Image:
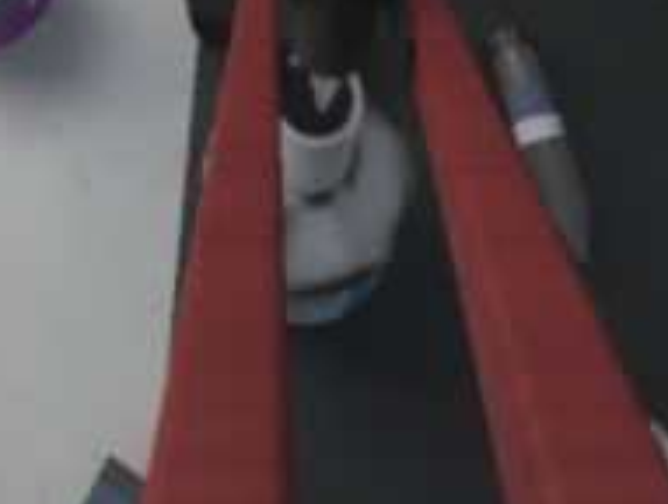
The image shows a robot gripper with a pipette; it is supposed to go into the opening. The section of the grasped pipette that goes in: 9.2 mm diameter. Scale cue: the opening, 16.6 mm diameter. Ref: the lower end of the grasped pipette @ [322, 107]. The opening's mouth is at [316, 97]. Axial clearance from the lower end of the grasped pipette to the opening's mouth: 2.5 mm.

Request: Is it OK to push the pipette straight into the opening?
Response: Yes. It's lined up and straight, so slide it straight in.
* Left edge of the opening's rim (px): [278, 91]
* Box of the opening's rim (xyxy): [277, 58, 354, 138]
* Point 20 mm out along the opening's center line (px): [319, 67]
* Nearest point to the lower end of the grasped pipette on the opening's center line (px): [316, 93]
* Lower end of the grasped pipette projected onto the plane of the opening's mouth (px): [321, 110]
